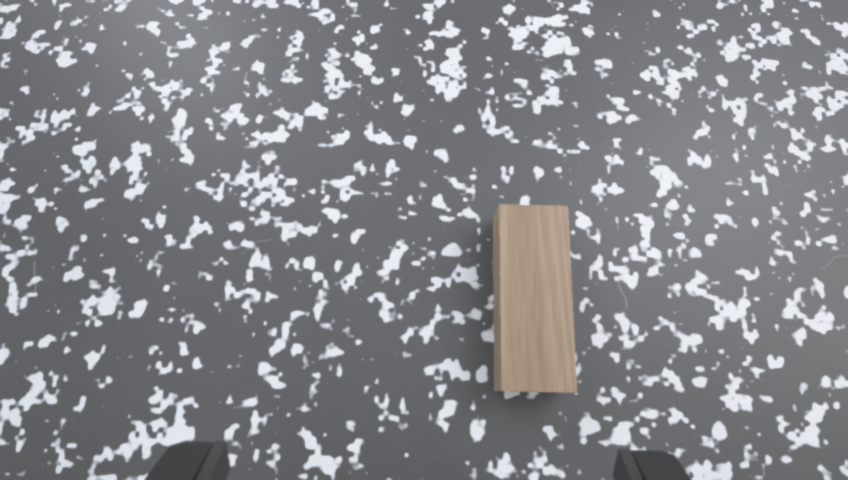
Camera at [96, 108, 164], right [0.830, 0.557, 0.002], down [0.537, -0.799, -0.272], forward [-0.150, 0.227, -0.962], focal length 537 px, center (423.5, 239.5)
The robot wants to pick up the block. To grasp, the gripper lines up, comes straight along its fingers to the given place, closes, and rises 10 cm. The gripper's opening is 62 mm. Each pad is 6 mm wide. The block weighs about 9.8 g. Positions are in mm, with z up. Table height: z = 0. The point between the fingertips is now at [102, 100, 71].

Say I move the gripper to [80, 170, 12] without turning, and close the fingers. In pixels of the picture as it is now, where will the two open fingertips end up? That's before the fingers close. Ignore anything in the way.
[390, 183] and [595, 186]

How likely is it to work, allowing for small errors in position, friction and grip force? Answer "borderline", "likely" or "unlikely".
unlikely

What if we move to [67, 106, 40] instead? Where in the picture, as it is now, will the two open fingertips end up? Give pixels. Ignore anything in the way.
[176, 325] and [448, 330]

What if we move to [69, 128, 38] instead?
[248, 252] and [504, 257]

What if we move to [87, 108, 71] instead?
[192, 359] and [560, 366]

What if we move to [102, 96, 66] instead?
[227, 468] and [593, 475]

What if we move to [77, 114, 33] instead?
[242, 323] and [497, 327]
